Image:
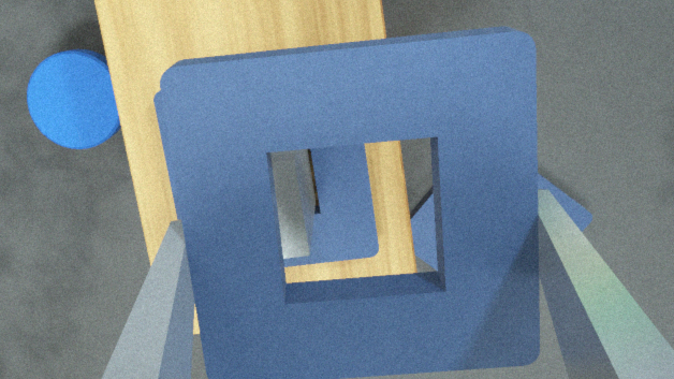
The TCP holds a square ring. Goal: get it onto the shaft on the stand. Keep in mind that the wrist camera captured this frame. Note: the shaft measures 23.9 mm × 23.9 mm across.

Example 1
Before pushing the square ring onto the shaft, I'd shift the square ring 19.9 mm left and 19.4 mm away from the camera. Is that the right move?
Not yet. Tilt the square ring's tail end 3 degrees left and 2 degrees toward the camera, pivoting on its leading end. Turn it 3 degrees counterclockwise, as seen from its tail end. Then make that move, and slide it straight on.

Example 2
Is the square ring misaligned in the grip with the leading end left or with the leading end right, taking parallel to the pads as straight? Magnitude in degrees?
0 degrees

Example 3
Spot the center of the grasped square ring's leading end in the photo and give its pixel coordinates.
[355, 206]

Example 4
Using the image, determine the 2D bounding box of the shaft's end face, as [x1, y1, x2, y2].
[194, 159, 309, 266]

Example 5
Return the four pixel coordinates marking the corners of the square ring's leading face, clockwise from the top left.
[167, 60], [520, 24], [526, 340], [214, 362]

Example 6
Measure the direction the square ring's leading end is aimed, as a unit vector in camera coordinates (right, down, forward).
[0.04, -0.24, 0.97]

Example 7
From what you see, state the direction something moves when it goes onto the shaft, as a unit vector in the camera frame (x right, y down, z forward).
[0.08, -0.19, 0.98]

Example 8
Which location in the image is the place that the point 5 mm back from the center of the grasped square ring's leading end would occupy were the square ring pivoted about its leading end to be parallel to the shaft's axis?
[356, 217]

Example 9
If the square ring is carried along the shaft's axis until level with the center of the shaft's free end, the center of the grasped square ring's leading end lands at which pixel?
[351, 152]
